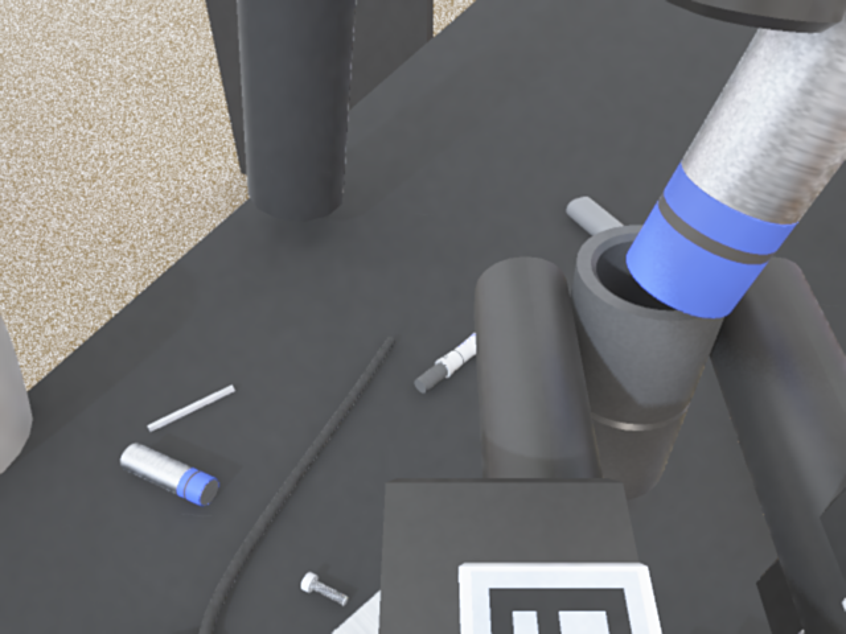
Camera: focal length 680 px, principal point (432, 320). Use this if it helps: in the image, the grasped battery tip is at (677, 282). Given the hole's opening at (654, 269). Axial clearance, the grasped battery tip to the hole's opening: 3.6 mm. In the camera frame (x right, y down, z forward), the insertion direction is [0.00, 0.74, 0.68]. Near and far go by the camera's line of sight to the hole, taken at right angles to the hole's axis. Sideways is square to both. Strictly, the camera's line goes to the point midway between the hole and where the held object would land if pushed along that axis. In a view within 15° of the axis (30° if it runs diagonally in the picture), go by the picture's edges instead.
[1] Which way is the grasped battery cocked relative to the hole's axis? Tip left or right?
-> Left

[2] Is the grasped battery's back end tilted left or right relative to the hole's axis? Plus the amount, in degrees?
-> 14° right

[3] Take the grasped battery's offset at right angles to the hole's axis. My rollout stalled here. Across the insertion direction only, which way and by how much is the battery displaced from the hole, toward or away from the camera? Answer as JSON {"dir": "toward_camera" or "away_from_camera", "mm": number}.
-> {"dir": "toward_camera", "mm": 6.3}

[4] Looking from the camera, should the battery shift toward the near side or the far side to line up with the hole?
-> Far side

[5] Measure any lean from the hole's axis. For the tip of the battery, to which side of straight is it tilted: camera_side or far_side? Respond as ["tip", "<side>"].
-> ["tip", "camera_side"]

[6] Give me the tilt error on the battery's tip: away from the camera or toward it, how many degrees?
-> Toward the camera, 10°
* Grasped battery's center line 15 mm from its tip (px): (746, 179)
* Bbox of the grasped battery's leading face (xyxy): [625, 247, 730, 320]
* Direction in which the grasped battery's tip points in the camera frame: [-0.29, 0.74, 0.61]
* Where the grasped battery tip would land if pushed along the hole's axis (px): (670, 303)
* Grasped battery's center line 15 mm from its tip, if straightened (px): (710, 177)
